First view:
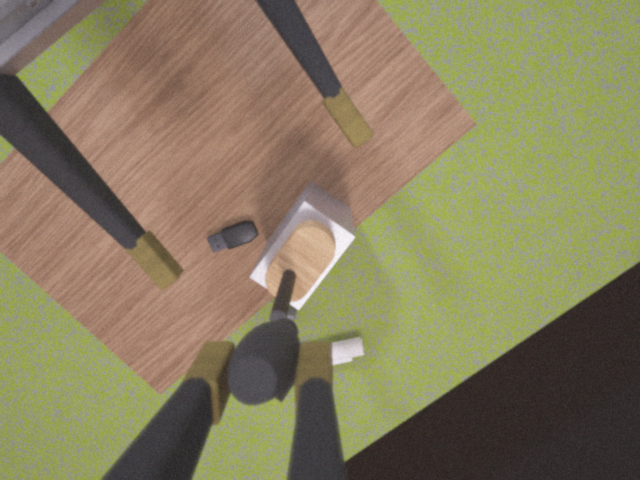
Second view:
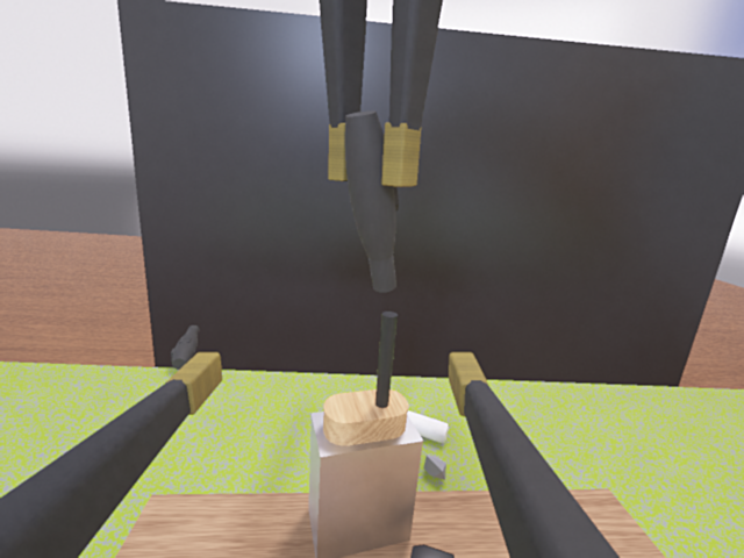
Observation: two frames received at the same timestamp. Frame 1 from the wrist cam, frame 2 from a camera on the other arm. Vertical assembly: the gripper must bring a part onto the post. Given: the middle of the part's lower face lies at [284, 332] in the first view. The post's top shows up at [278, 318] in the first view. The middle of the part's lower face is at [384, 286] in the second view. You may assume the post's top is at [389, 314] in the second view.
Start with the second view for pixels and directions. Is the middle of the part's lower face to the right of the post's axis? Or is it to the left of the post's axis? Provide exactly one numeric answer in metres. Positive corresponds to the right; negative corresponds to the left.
-0.0037

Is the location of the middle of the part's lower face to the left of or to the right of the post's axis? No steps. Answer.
left

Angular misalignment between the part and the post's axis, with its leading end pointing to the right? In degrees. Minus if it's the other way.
11

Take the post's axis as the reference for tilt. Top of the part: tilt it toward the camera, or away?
Away

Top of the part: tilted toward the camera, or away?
Toward

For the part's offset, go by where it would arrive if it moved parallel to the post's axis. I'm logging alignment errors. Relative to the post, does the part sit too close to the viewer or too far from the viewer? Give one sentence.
It sits too far from the viewer.

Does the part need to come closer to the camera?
Yes.

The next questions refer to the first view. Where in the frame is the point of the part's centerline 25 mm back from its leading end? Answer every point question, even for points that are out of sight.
[277, 342]

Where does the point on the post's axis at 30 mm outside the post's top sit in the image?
[269, 351]

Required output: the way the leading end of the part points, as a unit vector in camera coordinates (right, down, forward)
[0.02, 0.04, 1.00]

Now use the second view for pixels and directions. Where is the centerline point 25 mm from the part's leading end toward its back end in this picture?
[378, 242]

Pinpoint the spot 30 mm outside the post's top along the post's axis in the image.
[394, 257]

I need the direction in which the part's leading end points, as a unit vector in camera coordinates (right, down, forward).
[0.13, 0.86, 0.50]

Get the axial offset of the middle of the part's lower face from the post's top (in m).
0.0142

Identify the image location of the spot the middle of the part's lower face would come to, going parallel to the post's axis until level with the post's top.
[382, 312]

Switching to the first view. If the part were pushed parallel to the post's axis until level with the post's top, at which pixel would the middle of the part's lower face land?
[287, 317]
